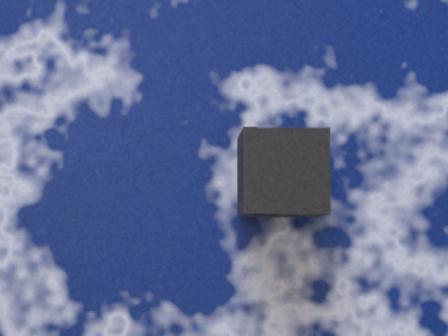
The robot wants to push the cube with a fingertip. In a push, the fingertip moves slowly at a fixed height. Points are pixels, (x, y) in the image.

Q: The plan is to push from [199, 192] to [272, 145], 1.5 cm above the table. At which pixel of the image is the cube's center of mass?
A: [281, 174]

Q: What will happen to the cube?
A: It slides, and turns clockwise by about 30° (seen from above).
